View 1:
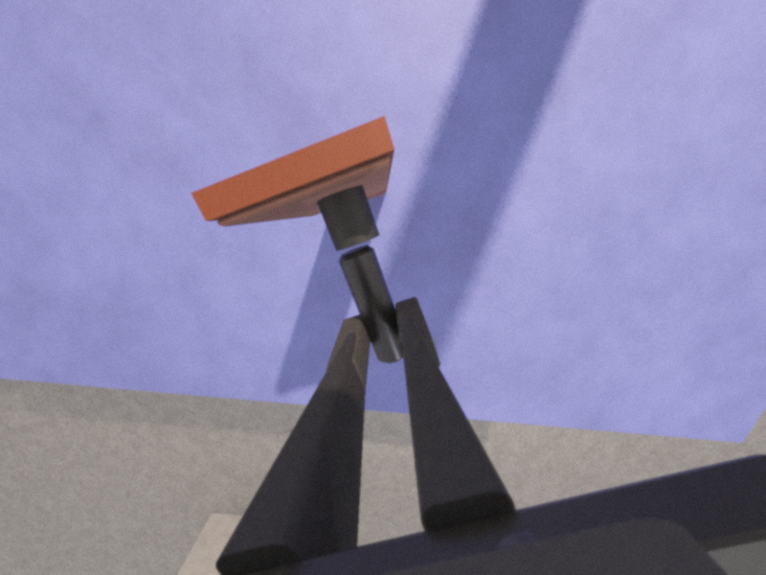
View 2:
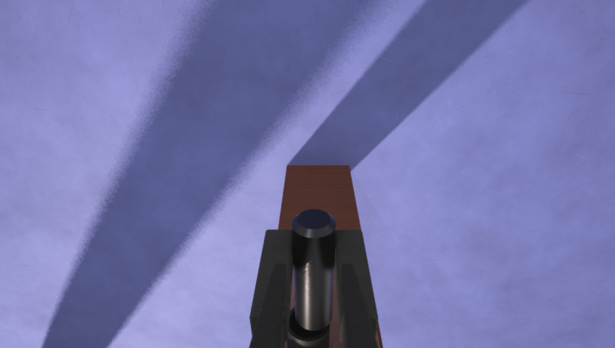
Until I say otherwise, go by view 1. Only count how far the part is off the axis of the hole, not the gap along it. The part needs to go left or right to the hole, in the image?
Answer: Right

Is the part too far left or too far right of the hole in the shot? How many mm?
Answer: Left, 2.2 mm
